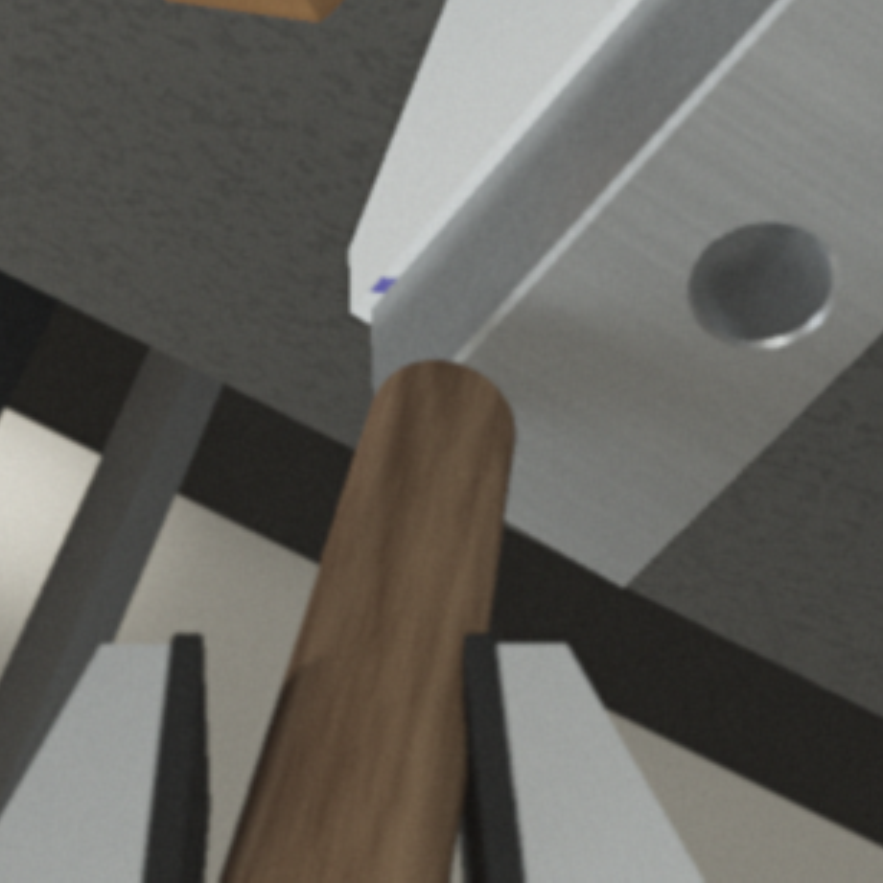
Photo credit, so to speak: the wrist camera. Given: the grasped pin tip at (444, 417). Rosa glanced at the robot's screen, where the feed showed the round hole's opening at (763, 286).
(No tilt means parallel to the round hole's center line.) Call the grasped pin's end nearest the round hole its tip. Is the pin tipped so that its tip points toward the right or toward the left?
Its tip points toward the right.

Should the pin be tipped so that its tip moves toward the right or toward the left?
Its tip should move toward the left.

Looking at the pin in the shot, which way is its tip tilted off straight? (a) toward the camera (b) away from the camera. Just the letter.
b

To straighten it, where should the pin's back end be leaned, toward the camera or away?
It should be leaned away from the camera.

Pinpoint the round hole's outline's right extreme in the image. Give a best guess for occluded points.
(833, 270)

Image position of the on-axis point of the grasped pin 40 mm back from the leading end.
(358, 788)

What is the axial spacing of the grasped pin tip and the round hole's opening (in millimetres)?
9.9 mm

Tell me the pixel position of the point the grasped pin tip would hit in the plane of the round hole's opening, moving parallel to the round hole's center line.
(437, 341)
